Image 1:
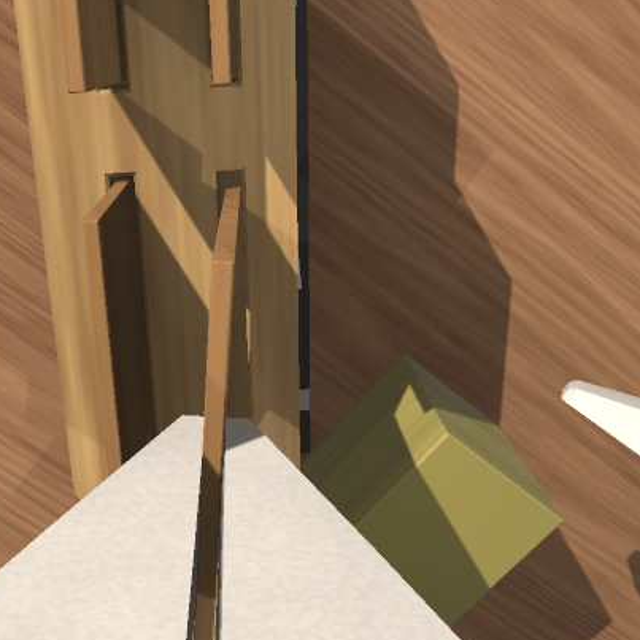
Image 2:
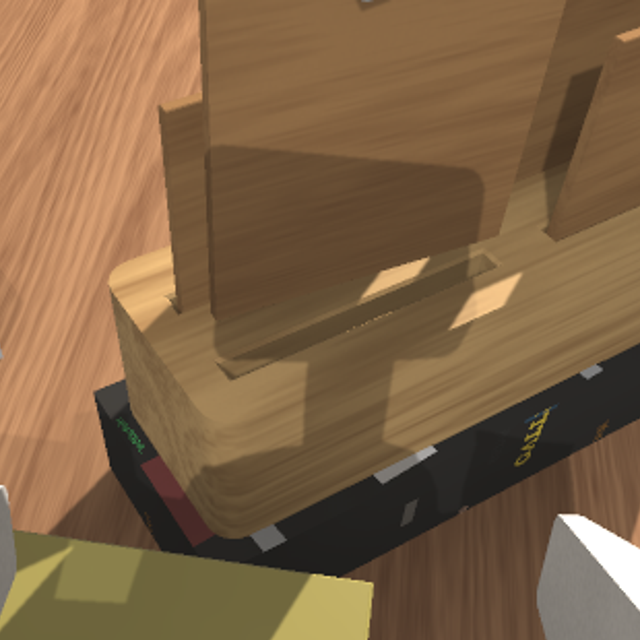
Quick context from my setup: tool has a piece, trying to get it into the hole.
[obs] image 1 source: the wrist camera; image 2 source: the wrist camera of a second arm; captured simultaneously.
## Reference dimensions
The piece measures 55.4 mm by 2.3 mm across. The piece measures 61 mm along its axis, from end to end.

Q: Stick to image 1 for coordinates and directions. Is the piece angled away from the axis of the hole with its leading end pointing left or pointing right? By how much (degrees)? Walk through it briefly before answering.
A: Leading end at [224, 346]
50 mm back along its center line: [213, 464]
If it were straight, that would be at [220, 471]
The difference has a component of 7.0 px left
At about 8.02 px/mm, that's 7.0 / 8.02 = 0.9 mm
Its rear end leans asin(0.9 / 50) = 1° that way, so its leading end points right
So: 1° right
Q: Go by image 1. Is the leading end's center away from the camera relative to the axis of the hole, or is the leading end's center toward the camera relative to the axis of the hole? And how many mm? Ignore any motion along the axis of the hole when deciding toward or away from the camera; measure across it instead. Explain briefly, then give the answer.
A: Image 1: leading end at [224, 346], hole at [235, 331]
Image 2: leading end at [361, 273], hole at [365, 309]
Let g be the gap along the axis, d the offset away from image 1's camera, and s the offset to the right in image 1
s ≈ -1.8 mm
In image 1 it looks 2.7 mm out along the axis: 0.3 g + 0.95 d + 0.02 s = 2.7
In image 2 it looks 6.0 mm out along the axis: 0.75 g - 0.4 d - 0.53 s = 6.0
Solving: g = 7.1 mm, d = 0.6 mm
So: 0.6 mm away
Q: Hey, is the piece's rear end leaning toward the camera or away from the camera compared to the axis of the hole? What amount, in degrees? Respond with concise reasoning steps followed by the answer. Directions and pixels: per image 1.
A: Leading end at [224, 346]
50 mm back along its center line: [213, 464]
If it were straight, that would be at [220, 471]
The difference has a component of 7.1 px toward the camera
At about 7.19 px/mm, that's 7.1 / 7.19 = 1.0 mm
Its rear end leans asin(1.0 / 50) = 1° that way, so its leading end points away from the camera
So: 1° toward
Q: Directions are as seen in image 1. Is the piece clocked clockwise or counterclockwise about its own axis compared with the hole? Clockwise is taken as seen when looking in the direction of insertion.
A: clockwise
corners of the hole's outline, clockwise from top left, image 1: [215, 171], [241, 170], [251, 470], [229, 471]
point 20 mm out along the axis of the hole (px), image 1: [235, 367]
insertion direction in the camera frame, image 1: [0.04, -0.39, 0.92]
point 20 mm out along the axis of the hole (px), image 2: [379, 214]
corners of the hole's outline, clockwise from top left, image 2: [218, 361], [483, 250], [498, 263], [231, 377]
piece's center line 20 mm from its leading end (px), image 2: [375, 167]
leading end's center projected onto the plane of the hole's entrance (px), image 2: [356, 304]
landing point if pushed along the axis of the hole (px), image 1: [225, 334]
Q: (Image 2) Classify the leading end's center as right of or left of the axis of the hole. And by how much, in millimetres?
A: 1.7 mm left
